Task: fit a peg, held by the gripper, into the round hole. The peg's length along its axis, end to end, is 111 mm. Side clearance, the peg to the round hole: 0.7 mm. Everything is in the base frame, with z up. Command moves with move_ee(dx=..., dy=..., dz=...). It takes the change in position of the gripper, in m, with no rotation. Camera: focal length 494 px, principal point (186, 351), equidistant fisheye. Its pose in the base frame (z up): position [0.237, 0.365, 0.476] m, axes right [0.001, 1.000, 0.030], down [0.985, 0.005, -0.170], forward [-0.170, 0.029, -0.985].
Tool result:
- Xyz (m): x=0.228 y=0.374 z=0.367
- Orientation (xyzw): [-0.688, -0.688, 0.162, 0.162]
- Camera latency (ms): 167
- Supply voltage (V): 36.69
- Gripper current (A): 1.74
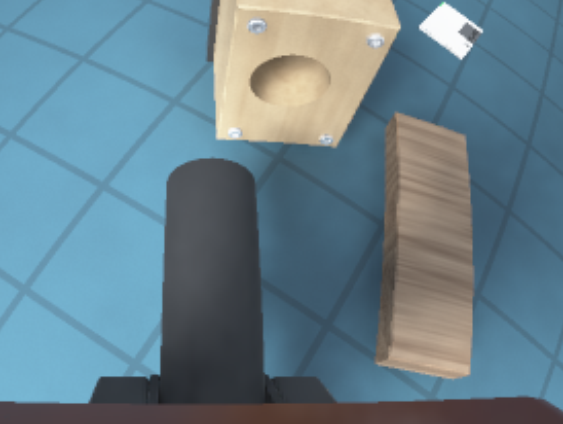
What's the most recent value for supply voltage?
36.69 V

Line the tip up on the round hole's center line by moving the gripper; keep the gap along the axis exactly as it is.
move_ee(dx=0.000, dy=0.023, dz=0.001)
